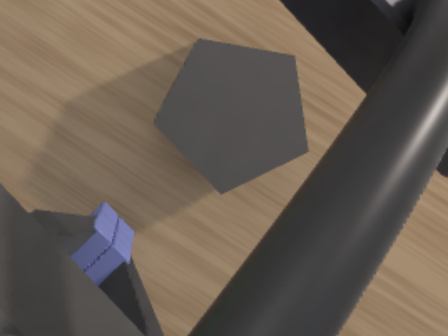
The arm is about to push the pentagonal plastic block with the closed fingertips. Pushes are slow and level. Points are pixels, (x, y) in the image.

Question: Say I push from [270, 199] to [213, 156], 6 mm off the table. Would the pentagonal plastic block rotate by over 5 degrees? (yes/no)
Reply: yes
